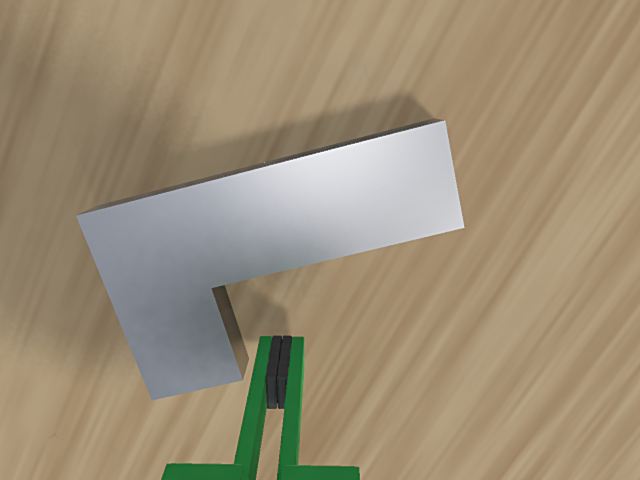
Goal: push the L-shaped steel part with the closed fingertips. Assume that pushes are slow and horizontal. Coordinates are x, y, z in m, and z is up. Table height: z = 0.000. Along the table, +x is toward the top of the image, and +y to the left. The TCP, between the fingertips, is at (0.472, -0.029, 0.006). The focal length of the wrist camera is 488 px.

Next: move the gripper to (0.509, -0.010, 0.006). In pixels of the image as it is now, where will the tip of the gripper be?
(198, 204)

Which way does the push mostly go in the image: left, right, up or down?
up

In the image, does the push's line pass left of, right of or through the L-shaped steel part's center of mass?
Left of it

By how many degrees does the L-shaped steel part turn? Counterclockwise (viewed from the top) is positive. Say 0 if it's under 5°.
-17

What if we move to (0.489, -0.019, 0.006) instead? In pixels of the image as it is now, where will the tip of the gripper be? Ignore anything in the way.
(242, 286)

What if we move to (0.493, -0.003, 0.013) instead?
(161, 280)
